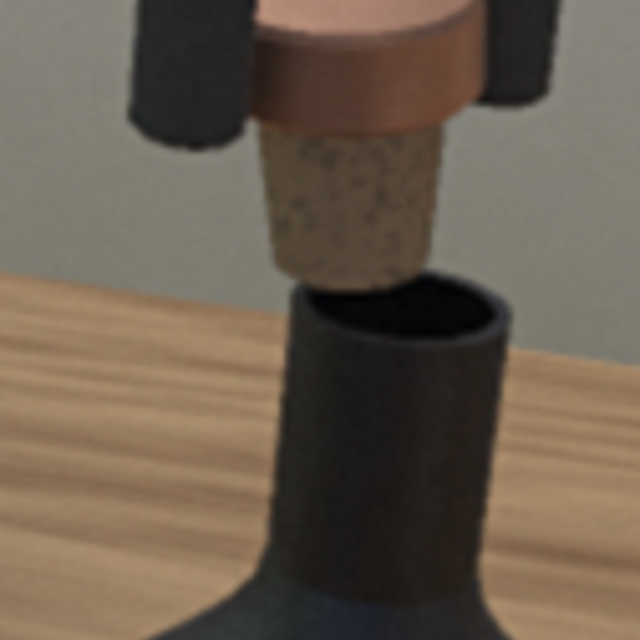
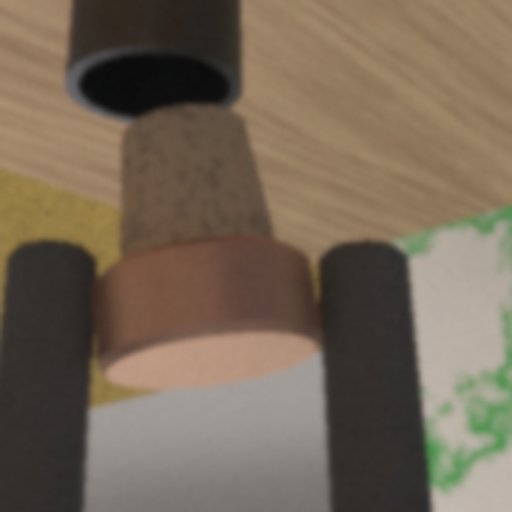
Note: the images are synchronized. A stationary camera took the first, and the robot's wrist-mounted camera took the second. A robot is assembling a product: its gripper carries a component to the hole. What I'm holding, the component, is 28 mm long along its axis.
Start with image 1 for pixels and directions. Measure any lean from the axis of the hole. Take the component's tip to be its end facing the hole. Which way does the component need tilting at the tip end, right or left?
Left
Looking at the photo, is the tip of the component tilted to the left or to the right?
To the right.
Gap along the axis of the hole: 4 mm
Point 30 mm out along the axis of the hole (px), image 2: (146, 335)
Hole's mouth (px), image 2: (154, 88)
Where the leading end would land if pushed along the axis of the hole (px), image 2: (184, 103)
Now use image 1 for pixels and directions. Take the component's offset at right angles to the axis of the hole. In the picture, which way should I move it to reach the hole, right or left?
right
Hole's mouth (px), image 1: (401, 303)
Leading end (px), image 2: (183, 133)
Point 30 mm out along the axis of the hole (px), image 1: (434, 14)
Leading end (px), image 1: (350, 255)
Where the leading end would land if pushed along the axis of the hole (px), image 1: (346, 293)
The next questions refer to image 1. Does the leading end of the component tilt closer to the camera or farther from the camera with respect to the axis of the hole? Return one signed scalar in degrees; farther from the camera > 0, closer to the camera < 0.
5
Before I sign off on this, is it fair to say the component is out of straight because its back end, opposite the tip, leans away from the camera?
No
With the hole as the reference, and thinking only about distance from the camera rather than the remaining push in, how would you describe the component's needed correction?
Closer to the camera
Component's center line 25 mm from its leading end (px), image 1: (350, 19)
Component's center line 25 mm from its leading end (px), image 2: (208, 335)
